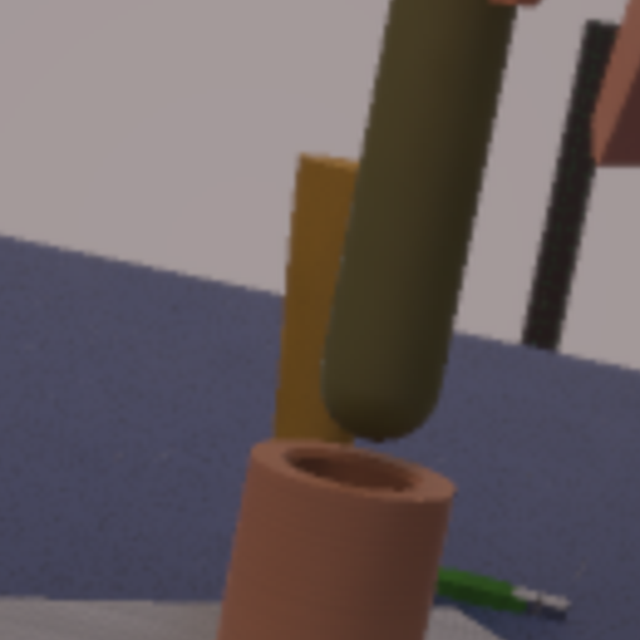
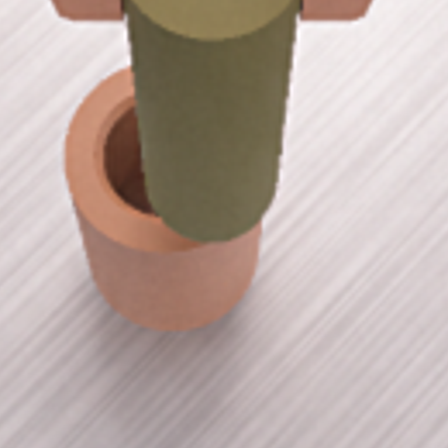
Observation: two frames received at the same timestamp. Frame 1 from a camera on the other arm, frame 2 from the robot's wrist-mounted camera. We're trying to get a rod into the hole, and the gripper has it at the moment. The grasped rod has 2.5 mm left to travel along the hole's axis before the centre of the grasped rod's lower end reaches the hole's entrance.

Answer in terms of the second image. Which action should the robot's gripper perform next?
Move the rod 0.6 cm left and 0.7 cm to the far side. Then guide it straight in.
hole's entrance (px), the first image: (353, 469)
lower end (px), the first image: (369, 438)
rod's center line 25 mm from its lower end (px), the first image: (403, 260)
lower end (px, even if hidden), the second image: (211, 196)
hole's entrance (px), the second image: (166, 153)
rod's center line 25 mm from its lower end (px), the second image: (211, 130)
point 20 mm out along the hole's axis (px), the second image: (161, 99)
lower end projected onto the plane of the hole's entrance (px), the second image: (211, 202)
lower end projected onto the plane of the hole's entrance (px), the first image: (365, 456)

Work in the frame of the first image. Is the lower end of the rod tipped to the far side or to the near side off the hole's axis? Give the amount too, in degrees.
0°
